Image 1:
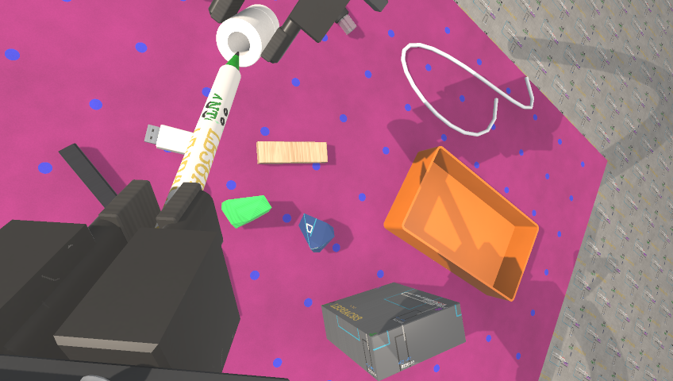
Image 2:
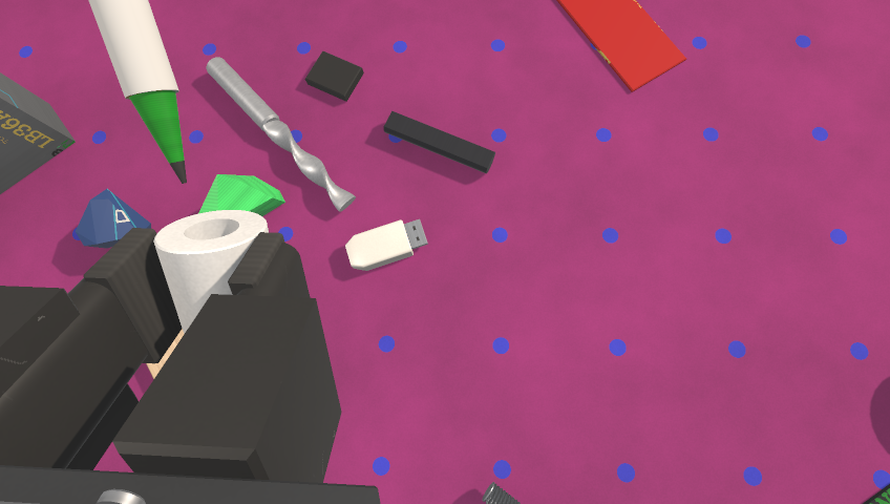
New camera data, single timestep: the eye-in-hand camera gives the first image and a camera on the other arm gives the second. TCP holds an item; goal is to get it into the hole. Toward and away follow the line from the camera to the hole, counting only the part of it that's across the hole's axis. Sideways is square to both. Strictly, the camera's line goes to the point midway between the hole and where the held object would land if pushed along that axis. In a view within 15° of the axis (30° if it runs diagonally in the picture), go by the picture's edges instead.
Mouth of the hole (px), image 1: [238, 43]
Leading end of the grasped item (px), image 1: [238, 52]
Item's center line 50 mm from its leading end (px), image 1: [211, 123]
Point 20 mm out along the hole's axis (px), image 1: [225, 55]
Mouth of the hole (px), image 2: [212, 228]
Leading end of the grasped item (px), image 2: [184, 183]
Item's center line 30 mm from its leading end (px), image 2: [128, 26]
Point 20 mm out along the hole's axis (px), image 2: [188, 137]
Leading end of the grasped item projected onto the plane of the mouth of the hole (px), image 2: [197, 229]
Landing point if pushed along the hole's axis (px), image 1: [244, 46]

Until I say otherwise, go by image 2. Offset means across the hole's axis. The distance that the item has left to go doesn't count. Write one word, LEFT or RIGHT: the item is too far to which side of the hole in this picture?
LEFT

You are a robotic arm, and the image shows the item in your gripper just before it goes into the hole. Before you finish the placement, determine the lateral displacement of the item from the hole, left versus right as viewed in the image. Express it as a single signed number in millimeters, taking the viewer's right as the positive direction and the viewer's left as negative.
-3 mm

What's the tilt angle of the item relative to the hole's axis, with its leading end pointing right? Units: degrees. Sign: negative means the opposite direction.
4

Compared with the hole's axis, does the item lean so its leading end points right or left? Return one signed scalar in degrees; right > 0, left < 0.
4

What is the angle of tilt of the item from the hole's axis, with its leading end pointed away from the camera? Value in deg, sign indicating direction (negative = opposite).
-16

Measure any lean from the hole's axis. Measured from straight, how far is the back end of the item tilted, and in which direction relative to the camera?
16°, away from the camera
